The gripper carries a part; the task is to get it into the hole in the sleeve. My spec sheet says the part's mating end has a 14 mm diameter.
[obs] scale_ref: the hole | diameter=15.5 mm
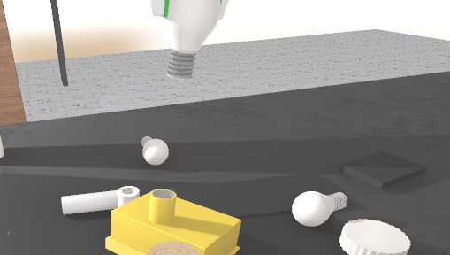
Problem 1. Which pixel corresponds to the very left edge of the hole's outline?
[152, 193]
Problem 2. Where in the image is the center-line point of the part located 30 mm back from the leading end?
[190, 13]
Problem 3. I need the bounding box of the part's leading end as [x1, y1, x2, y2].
[166, 73, 191, 80]
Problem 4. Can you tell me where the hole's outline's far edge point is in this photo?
[164, 189]
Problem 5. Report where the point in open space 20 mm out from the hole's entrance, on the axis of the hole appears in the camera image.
[166, 167]
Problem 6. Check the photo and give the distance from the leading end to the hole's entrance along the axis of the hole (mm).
81 mm
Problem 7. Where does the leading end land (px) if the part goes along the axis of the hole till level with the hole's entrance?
[165, 212]
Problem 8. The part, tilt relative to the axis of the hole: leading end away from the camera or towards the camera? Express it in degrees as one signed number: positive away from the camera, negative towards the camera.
+7
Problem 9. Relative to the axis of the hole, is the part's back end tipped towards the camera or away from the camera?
Towards
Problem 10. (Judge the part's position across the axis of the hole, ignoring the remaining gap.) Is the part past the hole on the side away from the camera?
No
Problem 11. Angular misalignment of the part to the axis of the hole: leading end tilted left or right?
Left
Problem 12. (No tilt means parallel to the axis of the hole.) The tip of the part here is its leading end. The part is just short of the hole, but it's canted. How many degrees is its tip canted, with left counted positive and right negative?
+4°
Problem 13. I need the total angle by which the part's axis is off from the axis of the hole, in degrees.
9°
